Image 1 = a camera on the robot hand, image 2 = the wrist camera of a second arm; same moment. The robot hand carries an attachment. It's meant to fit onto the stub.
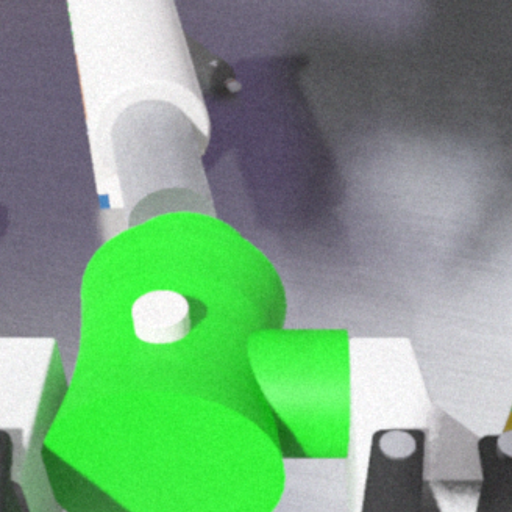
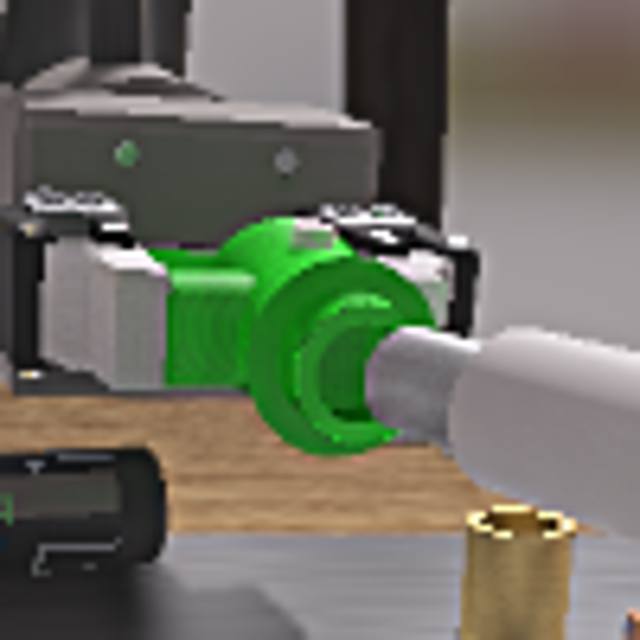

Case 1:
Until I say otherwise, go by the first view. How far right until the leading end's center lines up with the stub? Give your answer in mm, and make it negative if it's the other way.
-1.2
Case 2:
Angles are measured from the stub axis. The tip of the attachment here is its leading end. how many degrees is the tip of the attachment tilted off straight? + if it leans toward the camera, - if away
-6°
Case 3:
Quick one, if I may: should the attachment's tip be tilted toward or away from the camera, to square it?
Toward
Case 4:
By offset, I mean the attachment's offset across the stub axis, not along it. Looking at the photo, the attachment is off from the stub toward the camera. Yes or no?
No
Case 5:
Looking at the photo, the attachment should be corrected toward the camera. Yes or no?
Yes
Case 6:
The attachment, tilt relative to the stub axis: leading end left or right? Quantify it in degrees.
13 degrees right
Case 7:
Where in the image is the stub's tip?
(172, 224)
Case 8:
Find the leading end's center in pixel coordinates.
(189, 267)
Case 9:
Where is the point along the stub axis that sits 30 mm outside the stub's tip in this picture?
(199, 342)
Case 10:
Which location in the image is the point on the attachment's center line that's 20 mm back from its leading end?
(180, 344)
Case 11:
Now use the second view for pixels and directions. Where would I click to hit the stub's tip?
(407, 379)
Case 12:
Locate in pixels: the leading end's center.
(363, 374)
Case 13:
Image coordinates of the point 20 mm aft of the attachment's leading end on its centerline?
(326, 346)
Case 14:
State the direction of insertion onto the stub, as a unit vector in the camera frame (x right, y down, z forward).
[0.51, 0.32, -0.80]
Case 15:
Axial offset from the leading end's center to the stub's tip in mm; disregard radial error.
11.0 mm
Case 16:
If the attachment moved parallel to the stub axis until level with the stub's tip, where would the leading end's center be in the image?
(400, 386)
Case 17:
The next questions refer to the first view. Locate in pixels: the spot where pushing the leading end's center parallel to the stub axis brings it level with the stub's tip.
(179, 227)
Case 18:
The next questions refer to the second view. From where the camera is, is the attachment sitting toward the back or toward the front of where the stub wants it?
front
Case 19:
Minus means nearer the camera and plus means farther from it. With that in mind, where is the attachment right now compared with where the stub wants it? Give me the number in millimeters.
-0.9 mm
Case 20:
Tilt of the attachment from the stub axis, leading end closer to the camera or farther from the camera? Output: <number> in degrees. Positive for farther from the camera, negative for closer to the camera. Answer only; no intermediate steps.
-11
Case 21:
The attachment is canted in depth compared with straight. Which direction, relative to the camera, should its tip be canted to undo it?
Away from the camera
